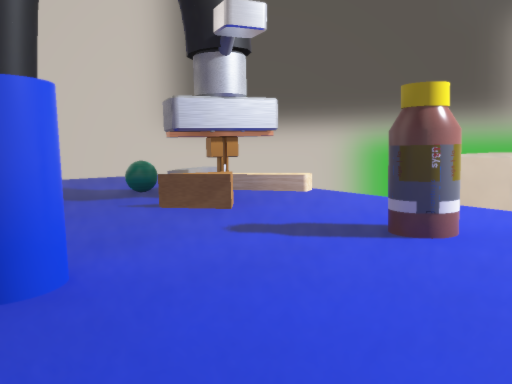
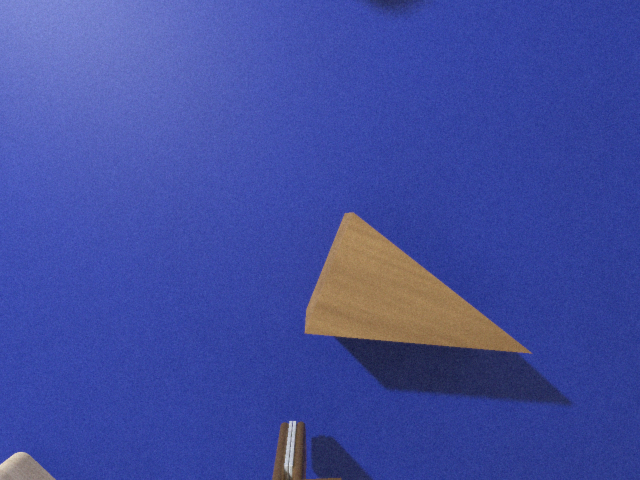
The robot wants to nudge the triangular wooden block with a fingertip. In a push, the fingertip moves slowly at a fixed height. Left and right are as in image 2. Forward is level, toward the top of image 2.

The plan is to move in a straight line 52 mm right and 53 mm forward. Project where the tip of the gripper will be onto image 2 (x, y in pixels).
(433, 300)

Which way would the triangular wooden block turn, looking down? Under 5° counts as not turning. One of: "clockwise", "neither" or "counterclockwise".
counterclockwise

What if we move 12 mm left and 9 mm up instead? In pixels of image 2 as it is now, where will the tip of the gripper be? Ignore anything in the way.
(257, 453)

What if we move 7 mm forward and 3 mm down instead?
(293, 416)

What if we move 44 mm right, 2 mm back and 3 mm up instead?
(410, 448)

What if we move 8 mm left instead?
(272, 439)
